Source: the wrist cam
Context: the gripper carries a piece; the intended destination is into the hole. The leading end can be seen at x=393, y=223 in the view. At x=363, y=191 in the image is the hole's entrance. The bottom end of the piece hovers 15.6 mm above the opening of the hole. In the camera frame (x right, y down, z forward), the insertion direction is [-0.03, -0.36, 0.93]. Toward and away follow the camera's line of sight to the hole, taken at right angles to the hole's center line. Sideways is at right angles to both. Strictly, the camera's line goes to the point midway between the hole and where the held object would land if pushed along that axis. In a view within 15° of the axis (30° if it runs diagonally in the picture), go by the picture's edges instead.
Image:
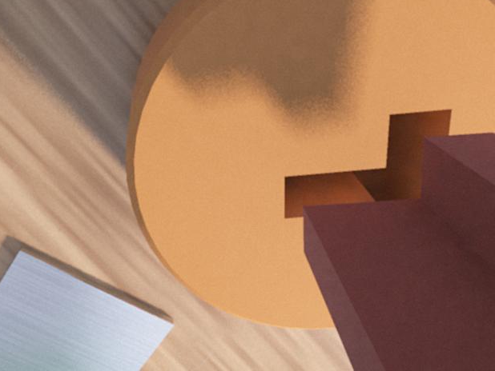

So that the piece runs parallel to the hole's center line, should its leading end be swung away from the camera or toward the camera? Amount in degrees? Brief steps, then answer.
If it were straight, the piece would be seen about 39° from end-on
It's seen about 33° from end-on
Its tail end leans 39 - 33 = 6° toward the camera, so its leading end points away from the camera
Final answer: Toward, 6°

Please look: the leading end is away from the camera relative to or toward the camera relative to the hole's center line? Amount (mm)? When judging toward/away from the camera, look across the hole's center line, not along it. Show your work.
Leading end at x=393, y=223, hole at x=363, y=191
Gap along the axis ≈ 15.6 mm
Pushed straight in, it lands at x=363, y=187
Its miss has a component of 3.2 px toward the camera
Scale that way ≈ 3.86 px/mm
Offset = 3.2 / 3.86 = 0.8 mm
Final answer: Toward, 0.8 mm
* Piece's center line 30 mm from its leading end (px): x=473, y=320
